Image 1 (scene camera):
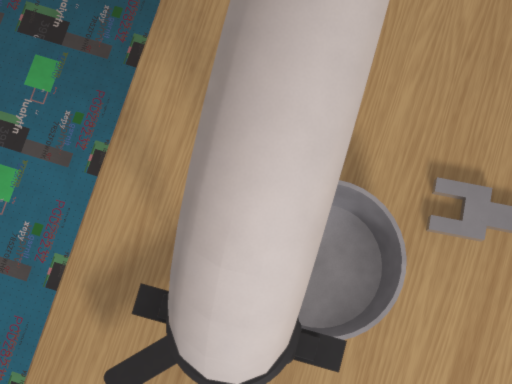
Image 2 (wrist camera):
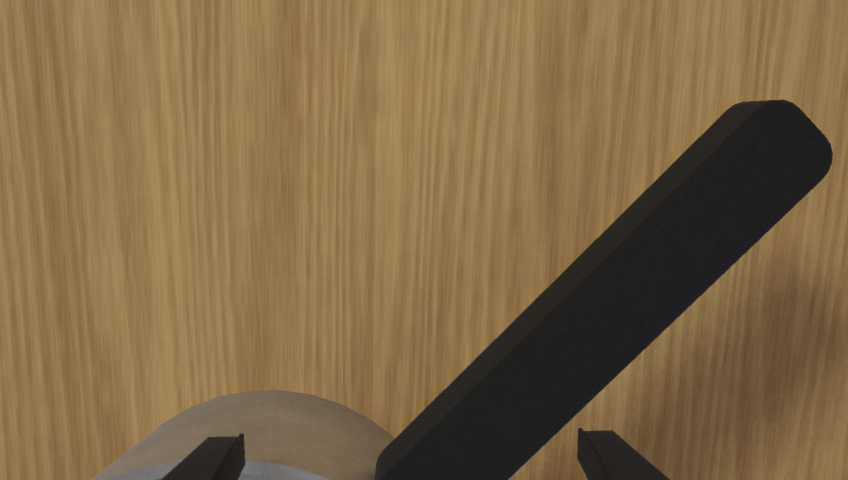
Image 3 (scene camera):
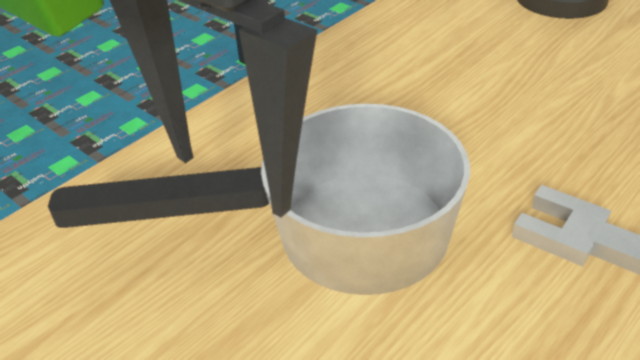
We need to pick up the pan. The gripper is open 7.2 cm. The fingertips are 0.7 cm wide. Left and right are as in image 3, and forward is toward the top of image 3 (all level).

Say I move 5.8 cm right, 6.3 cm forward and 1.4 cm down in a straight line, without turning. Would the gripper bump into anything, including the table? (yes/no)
no
